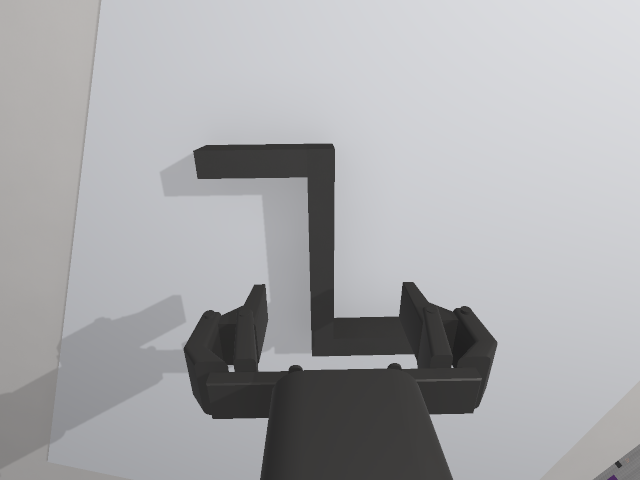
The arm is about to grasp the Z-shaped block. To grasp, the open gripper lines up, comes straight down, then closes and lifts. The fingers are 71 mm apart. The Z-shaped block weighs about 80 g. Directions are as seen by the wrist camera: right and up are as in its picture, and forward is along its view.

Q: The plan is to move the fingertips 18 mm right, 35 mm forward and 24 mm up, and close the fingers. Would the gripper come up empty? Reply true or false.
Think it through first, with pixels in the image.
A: Open fingertips: (303, 254) and (415, 253)
Their height above the table: 12 mm
Way in: clear.
The fingers overlap it by 11 mm from their tips.
Width at the pads: 14 mm
Once gripped, the pads press on it head-on.
Weight: about 80 g
Center of mass: (321, 258), 2 mm horizontally from the middle of where it's gripped
The pads can hold that.
Answer: false

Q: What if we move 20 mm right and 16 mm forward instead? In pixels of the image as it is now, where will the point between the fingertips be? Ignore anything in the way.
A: (367, 296)

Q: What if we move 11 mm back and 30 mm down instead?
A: (334, 366)

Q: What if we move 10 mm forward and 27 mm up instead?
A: (333, 250)

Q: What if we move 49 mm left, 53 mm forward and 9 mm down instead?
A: (259, 300)
